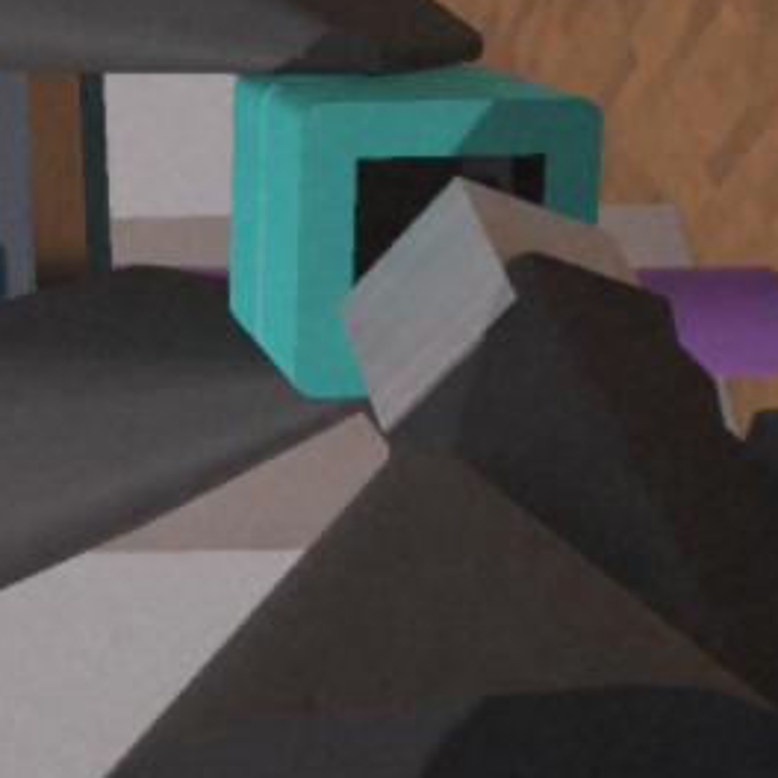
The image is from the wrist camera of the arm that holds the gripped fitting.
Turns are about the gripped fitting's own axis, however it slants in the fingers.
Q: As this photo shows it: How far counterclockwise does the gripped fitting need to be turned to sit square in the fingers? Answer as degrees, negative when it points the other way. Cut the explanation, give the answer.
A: 29
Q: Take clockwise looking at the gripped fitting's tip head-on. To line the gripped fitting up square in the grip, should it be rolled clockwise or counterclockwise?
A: Clockwise
